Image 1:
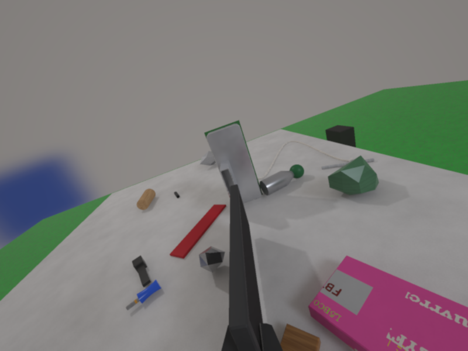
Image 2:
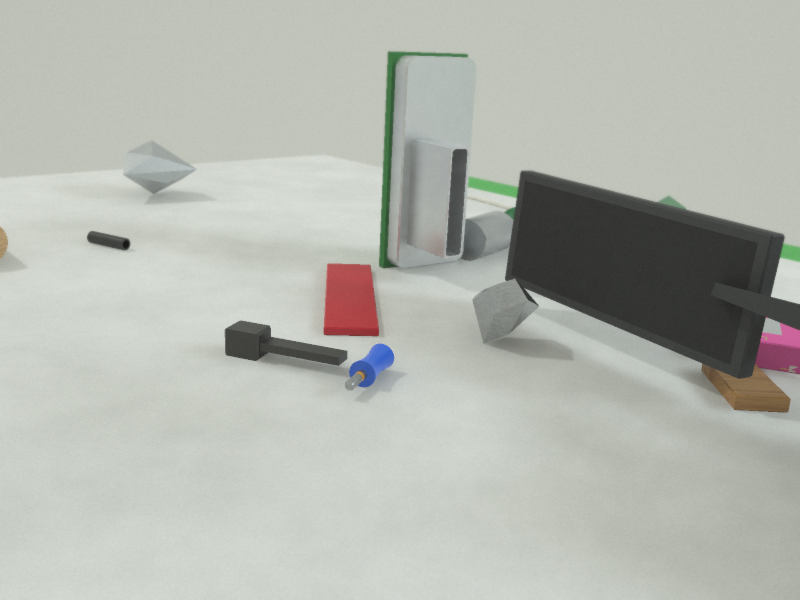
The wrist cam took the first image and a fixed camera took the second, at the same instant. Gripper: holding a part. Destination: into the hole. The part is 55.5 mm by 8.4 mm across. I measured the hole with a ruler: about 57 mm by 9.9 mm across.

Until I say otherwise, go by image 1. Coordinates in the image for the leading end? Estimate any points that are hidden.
[240, 206]
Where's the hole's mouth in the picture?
[231, 189]
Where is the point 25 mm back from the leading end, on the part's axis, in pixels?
[241, 219]
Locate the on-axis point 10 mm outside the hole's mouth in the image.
[232, 192]
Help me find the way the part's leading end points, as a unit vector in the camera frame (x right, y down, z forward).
[0.00, -0.39, 0.92]
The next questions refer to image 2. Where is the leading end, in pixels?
[517, 226]
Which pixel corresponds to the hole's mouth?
[456, 203]
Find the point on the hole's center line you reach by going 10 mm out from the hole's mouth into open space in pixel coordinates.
[468, 206]
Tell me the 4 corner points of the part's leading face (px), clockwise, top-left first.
[520, 171], [531, 171], [515, 278], [505, 278]
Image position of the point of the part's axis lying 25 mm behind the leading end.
[552, 237]
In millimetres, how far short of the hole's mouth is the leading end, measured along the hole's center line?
40.9 mm
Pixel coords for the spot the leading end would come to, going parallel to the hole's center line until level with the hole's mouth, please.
[466, 210]
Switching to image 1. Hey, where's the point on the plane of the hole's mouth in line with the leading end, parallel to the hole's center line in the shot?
[238, 190]
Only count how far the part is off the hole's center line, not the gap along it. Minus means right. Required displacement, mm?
7.9 mm
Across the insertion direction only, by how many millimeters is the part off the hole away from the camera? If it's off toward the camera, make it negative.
+2.4 mm
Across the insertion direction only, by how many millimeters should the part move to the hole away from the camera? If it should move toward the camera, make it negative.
-2.4 mm
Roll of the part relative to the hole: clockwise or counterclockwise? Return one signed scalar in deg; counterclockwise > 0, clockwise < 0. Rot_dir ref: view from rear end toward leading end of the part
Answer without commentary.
-4
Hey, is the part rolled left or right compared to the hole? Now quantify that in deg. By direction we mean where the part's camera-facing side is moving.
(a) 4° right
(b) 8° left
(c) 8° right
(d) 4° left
a
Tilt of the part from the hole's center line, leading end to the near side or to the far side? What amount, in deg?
1° to the near side
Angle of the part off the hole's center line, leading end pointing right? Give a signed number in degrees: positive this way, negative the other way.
1
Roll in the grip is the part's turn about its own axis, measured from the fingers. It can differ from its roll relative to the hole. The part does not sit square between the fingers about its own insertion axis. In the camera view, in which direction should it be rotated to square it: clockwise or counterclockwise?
Clockwise
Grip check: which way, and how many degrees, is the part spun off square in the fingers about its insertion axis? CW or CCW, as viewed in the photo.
CCW 15°
